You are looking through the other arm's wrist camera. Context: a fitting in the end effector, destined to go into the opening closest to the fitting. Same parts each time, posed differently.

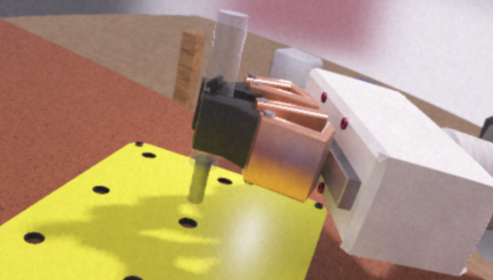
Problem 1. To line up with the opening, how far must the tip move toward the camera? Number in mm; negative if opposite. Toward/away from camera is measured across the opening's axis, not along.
3.4

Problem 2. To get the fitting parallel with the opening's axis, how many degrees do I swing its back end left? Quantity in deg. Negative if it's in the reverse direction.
1

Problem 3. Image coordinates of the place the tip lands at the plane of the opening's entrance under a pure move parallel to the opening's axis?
(190, 219)

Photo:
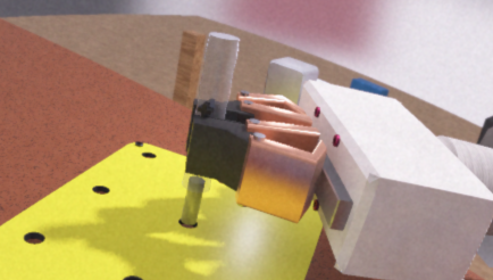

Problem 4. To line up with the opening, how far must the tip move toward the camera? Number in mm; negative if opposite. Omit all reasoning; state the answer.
0.0

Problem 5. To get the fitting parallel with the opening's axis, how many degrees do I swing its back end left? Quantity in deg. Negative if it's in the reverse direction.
0

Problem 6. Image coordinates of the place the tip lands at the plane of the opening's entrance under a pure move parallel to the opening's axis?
(188, 222)

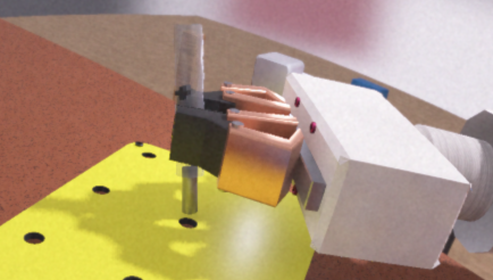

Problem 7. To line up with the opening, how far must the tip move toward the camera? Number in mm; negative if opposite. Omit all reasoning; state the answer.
5.6

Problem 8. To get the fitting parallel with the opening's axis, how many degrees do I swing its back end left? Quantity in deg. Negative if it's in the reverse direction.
-11

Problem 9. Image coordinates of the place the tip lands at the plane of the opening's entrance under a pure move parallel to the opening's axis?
(188, 216)

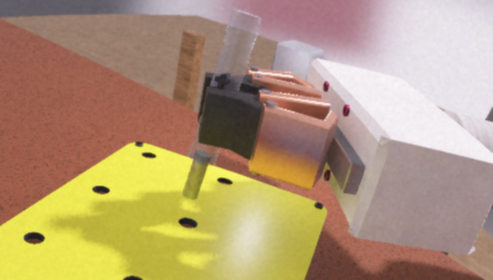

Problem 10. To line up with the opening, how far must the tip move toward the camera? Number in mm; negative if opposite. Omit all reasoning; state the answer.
4.8

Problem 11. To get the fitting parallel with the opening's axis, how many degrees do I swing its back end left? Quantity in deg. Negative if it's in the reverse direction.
7

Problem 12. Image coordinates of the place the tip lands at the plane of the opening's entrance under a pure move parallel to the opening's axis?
(185, 216)

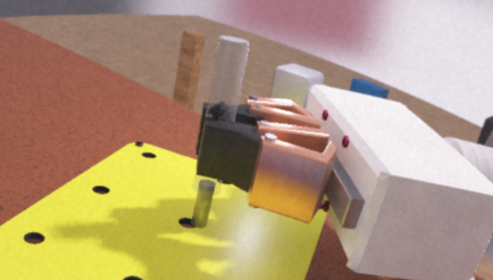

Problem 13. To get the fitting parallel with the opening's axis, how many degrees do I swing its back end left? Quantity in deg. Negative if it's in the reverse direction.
-1

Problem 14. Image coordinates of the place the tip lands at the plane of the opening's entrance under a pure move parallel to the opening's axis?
(198, 224)

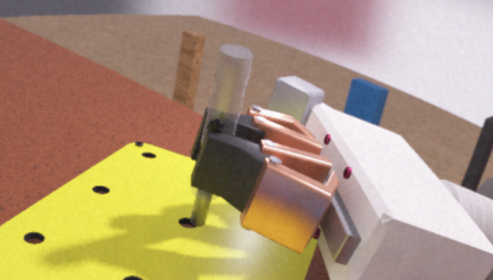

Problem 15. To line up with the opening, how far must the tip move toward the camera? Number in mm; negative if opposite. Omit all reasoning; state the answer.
1.3

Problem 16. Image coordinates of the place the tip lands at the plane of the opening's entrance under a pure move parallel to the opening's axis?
(197, 223)

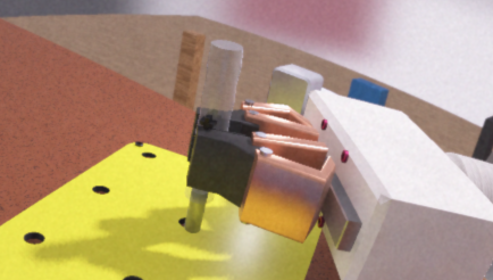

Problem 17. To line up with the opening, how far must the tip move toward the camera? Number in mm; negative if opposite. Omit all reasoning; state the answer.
-5.4

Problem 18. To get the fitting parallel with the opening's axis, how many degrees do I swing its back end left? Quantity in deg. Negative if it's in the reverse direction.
0

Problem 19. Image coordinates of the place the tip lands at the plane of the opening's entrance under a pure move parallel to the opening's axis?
(191, 230)

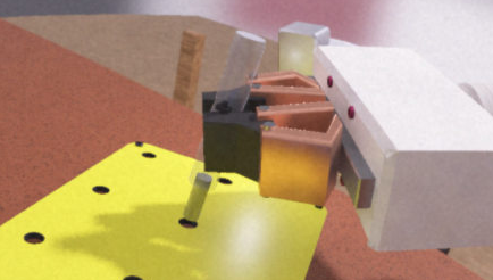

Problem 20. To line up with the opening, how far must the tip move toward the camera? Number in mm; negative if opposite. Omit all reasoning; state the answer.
-1.3

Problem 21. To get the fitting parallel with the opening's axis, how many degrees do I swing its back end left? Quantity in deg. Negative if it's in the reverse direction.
7

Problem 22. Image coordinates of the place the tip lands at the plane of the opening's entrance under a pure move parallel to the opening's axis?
(188, 224)
